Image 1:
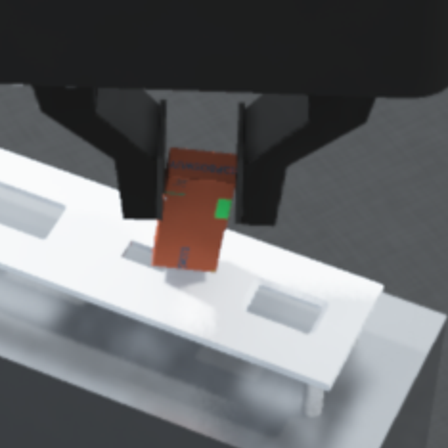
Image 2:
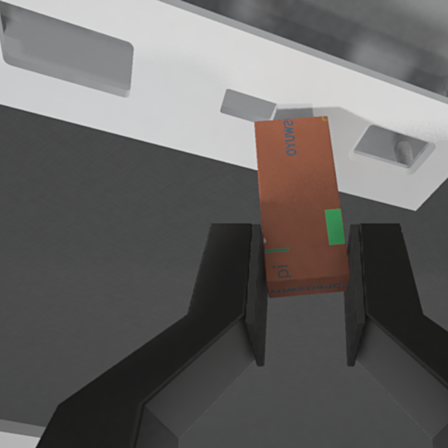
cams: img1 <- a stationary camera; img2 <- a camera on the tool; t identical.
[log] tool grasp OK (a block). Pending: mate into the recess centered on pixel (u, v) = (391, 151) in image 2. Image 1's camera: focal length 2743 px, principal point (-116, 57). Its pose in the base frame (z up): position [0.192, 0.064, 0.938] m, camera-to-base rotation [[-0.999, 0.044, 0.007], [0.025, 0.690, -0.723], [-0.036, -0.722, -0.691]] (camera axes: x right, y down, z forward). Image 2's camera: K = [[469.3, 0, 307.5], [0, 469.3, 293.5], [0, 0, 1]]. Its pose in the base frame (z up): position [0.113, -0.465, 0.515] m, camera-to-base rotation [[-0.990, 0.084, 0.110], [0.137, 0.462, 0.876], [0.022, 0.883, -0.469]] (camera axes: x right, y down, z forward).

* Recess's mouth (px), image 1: (284, 305)
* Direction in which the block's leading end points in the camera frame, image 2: [-0.10, -0.93, 0.35]
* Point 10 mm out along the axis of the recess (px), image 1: (286, 278)
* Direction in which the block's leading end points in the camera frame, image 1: [-0.03, 0.62, 0.78]
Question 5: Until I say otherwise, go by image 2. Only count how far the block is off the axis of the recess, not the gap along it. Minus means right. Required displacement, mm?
-23 mm
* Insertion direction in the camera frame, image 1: [0.04, 0.72, 0.69]
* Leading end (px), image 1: (184, 254)
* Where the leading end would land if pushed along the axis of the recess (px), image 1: (184, 266)
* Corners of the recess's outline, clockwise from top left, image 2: (371, 127), (431, 146), (409, 172), (352, 156)
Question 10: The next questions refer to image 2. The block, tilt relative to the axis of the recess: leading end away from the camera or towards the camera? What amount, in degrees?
Towards, 8°
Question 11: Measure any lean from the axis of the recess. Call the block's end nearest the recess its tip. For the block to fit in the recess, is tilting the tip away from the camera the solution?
Yes
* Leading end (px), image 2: (291, 131)
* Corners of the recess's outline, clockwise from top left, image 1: (259, 280), (324, 304), (309, 331), (244, 307)
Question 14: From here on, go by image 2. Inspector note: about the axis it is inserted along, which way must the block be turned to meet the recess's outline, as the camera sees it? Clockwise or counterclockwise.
clockwise
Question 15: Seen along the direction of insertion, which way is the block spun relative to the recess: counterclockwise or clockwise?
It's spun counterclockwise.
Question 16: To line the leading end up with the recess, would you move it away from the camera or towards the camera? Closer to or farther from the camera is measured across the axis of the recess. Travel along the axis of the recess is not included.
Away
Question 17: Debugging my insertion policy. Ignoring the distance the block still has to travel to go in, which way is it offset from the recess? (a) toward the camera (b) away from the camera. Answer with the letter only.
a
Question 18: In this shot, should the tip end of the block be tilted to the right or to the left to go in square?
It should be tilted to the right.
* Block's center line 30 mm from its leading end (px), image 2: (304, 252)
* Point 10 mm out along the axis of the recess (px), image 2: (396, 182)
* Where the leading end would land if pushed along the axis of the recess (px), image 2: (291, 118)
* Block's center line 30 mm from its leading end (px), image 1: (199, 183)
